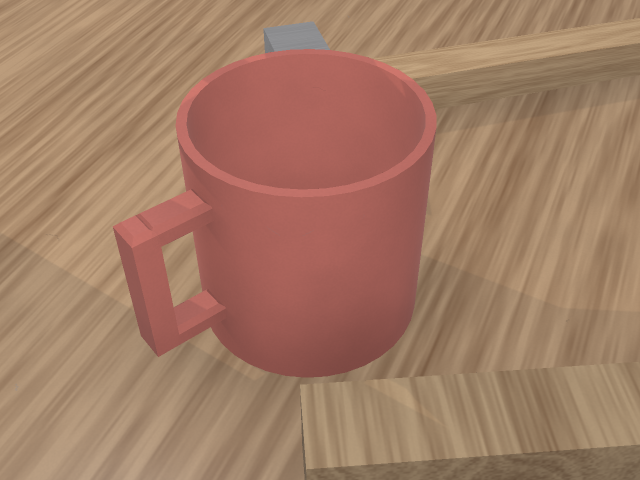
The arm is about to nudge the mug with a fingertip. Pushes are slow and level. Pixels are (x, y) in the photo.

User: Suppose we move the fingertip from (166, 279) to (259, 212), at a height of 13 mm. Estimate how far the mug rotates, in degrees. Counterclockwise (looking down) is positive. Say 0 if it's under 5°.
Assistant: -32
